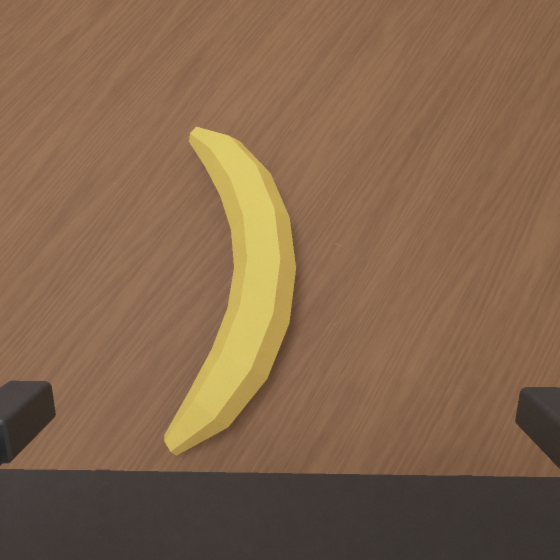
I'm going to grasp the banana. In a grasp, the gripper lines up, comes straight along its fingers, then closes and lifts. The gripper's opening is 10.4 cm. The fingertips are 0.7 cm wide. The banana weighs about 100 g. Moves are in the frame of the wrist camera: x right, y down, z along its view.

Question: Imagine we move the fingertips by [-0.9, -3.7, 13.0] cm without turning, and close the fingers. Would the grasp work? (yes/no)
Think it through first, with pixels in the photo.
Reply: Open fingertips: [170, 261] and [359, 263]
Their height above the table: 0.8 cm
Way in: clear.
The fingers overlap it by 2.5 cm from their tips.
Width at the pads: 3.2 cm
Once gripped, the pads press on it head-on.
Weight: about 100 g
Center of mass: [244, 268]
The pads can hold that.
Answer: yes
